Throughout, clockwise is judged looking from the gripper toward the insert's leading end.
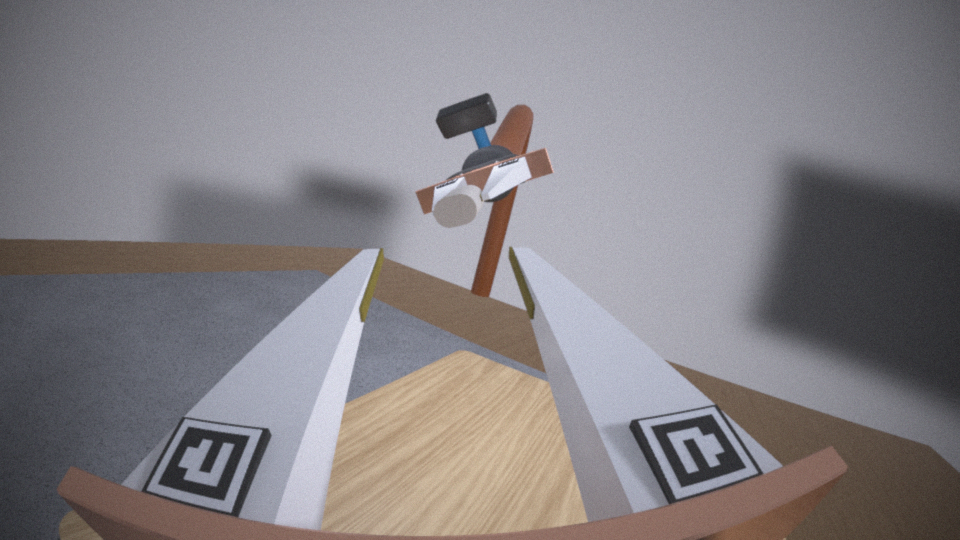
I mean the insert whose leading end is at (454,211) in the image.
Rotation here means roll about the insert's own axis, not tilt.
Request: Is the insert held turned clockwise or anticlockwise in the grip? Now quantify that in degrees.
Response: anticlockwise, 4 degrees
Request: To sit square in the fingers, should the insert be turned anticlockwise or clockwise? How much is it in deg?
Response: clockwise, 4 degrees
